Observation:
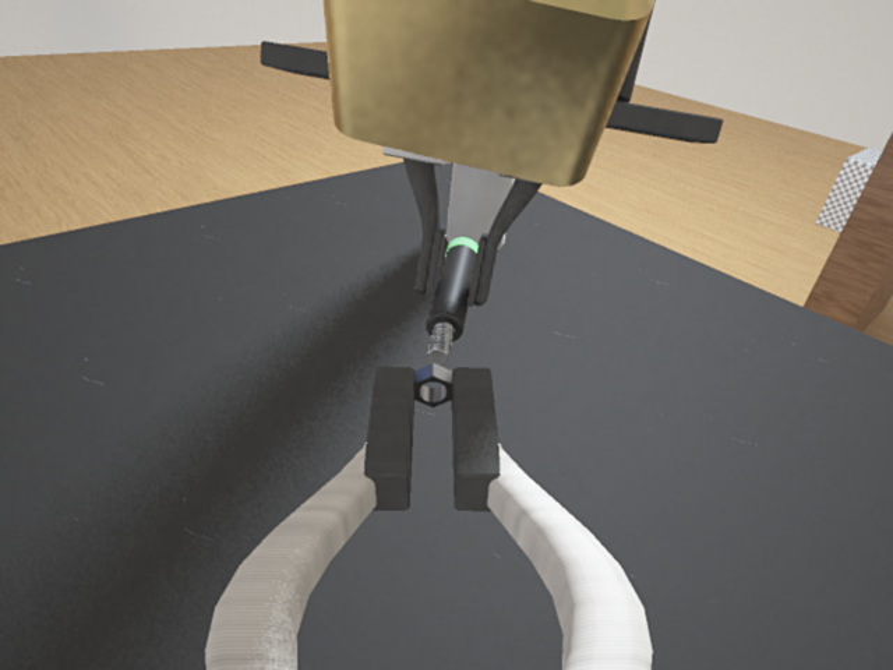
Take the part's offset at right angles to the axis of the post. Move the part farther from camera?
Yes
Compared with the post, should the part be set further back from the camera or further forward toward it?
Further back
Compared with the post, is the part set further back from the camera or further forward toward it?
Further forward
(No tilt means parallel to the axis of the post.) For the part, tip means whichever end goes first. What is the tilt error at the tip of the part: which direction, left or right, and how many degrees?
Left, 9°
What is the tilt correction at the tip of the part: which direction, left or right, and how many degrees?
Right, 9°
